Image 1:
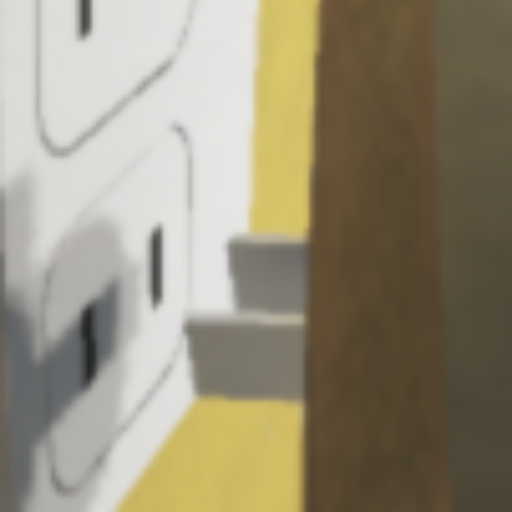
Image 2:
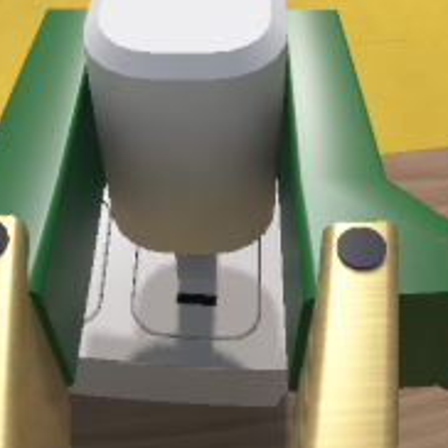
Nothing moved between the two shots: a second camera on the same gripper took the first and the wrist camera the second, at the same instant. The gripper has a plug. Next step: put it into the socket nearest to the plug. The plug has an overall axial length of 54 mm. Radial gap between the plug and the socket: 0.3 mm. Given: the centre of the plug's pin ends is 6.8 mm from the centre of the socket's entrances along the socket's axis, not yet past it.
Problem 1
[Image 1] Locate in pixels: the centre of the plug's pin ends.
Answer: (210, 312)

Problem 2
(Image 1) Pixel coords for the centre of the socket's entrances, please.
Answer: (123, 305)

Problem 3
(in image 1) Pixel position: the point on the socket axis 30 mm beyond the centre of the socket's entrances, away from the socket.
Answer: (509, 383)

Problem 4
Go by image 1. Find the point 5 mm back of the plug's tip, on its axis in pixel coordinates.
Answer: (275, 314)

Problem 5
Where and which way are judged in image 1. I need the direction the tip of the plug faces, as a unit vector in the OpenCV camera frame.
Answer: [-1.00, -0.03, -0.01]

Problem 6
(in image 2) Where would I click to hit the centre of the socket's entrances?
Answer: (198, 267)

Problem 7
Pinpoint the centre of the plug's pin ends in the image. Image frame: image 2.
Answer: (198, 245)

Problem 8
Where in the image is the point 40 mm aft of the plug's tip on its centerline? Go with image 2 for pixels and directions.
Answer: (190, 67)

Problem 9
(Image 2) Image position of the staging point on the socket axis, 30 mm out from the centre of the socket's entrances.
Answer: (214, 175)

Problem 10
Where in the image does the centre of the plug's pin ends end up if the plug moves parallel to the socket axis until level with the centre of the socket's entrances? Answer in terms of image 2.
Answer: (195, 263)

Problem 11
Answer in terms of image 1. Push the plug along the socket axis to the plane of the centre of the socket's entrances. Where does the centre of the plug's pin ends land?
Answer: (127, 295)

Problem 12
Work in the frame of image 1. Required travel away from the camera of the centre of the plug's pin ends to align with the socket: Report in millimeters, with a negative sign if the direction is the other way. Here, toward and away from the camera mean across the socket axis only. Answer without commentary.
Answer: 0

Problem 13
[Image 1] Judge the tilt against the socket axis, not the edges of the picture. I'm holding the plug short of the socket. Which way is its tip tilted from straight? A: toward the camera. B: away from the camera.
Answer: A

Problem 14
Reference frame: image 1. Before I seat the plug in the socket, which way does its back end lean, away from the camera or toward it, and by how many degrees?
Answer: Away from the camera, by 3 degrees.

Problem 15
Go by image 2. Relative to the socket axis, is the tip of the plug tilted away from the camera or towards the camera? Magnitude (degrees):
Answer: Towards, 7°

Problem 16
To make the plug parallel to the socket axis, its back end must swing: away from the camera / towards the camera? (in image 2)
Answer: Towards
